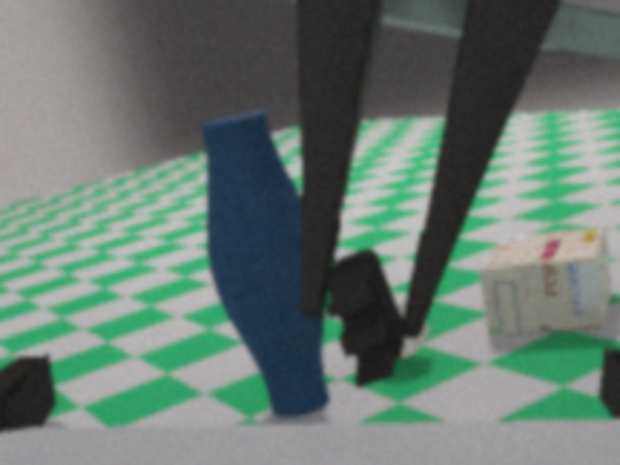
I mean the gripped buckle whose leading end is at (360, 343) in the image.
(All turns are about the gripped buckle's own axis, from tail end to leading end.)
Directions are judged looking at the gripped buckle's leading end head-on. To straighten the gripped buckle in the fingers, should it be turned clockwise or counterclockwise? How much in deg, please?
Clockwise, 31°
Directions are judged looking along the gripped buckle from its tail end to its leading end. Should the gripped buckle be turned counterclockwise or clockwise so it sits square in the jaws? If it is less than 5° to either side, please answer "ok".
Counterclockwise
